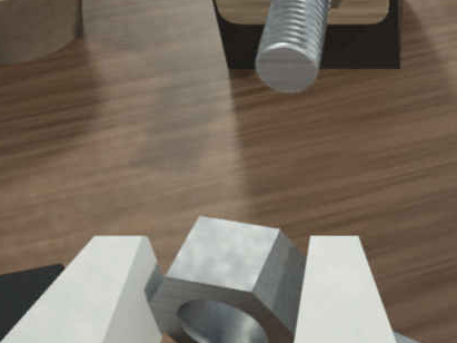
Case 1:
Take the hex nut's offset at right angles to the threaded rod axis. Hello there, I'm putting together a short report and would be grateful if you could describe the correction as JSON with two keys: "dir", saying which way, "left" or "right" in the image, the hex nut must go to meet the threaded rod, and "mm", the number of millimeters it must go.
{"dir": "left", "mm": 1}

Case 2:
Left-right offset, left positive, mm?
-1 mm

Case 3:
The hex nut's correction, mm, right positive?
-1 mm

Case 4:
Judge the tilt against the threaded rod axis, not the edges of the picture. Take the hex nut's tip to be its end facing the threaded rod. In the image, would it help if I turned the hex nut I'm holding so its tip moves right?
No

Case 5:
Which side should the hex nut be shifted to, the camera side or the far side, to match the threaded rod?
The far side, 3 mm.

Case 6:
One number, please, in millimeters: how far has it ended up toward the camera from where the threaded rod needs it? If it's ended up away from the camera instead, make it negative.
+3 mm

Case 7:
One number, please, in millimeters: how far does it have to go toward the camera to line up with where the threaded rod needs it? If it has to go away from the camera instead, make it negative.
-3 mm
